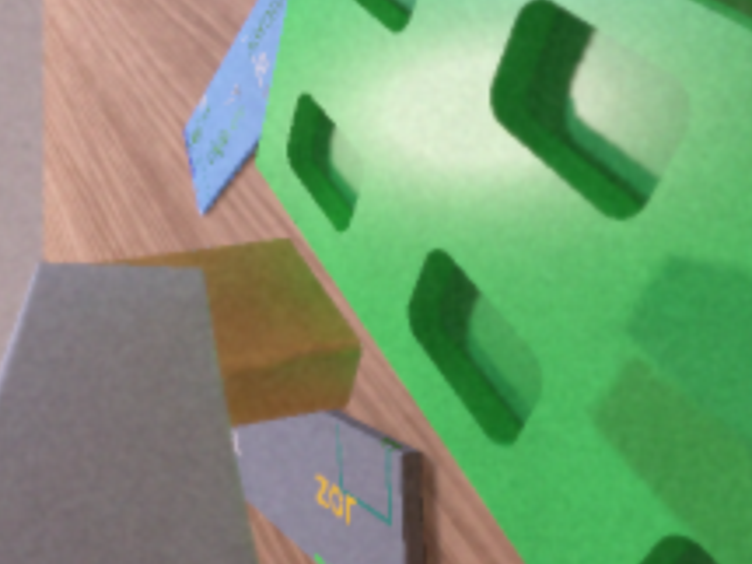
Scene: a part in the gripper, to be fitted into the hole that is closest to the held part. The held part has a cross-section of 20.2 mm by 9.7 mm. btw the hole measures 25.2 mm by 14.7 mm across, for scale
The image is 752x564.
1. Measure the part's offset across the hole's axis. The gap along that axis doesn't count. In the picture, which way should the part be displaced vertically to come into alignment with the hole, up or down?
Down

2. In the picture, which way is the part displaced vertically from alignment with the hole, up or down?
Up

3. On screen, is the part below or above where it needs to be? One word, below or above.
above

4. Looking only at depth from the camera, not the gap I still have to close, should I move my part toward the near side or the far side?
Toward the far side.

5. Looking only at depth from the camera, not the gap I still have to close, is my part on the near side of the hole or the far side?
It's on the near side.
